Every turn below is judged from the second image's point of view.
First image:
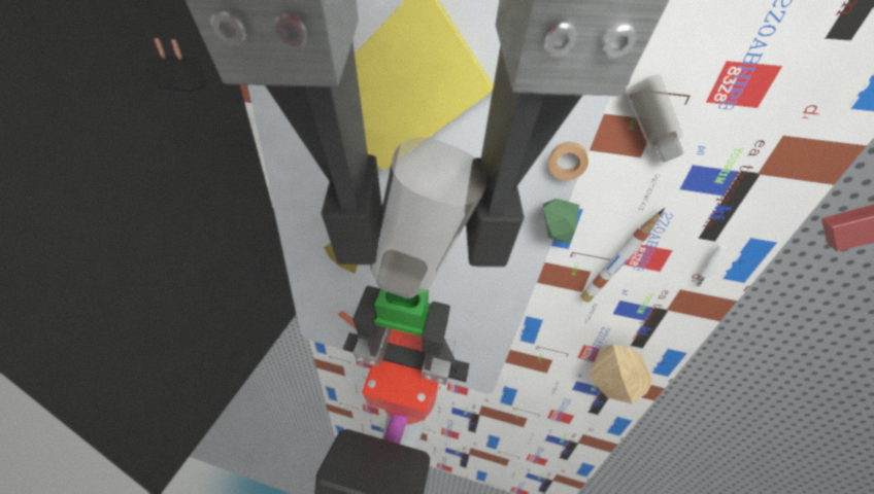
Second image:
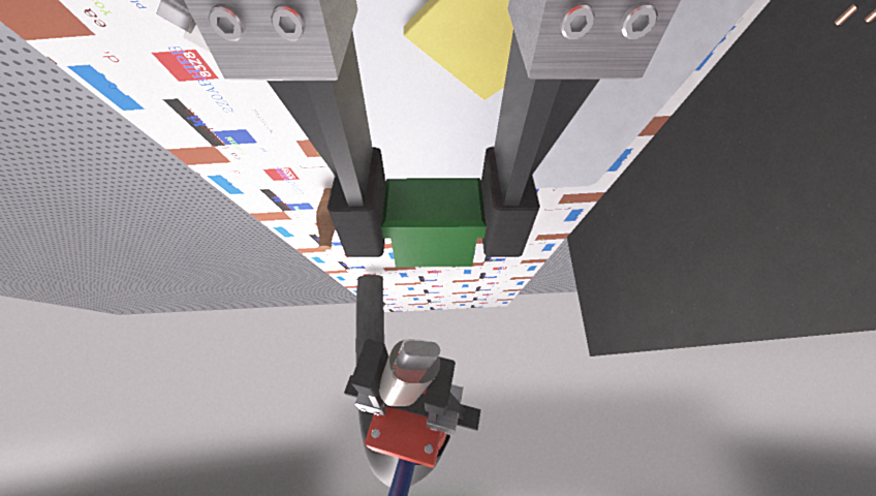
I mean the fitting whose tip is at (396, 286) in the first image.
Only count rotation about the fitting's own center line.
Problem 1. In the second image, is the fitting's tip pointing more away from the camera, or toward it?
toward
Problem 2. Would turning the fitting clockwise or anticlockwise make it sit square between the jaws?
clockwise
